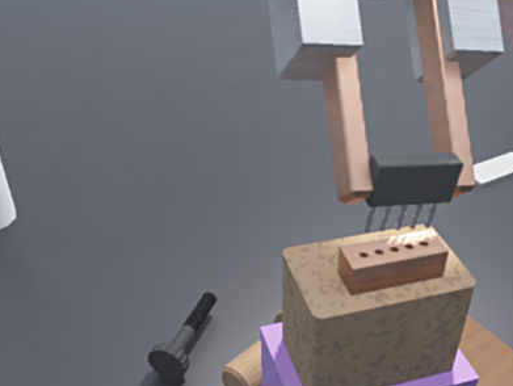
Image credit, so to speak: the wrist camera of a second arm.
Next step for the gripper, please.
Tilt the held plug's back end 7° left, pivoting on its leading end. Then slide it straight in.
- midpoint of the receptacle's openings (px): (394, 248)
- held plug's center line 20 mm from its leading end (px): (414, 171)
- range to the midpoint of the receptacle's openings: 19.5 cm
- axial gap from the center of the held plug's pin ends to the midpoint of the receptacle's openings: 7.4 mm
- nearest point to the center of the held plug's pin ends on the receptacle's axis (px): (397, 228)
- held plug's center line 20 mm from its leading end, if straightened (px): (406, 169)
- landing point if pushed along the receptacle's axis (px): (394, 248)
